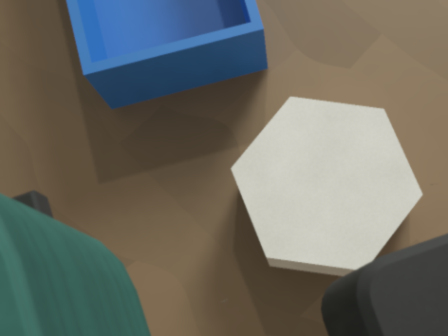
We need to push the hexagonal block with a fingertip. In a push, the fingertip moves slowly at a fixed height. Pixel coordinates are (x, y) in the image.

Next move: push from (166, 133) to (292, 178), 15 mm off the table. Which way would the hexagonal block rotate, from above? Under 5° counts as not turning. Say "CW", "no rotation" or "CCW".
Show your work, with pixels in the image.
In the image, it goes mostly right.
The center of mass is at (324, 190).
The push's line passes through the center of mass.
Pushing right, through the center of mass, slides it with almost no turn.
Answer: no rotation
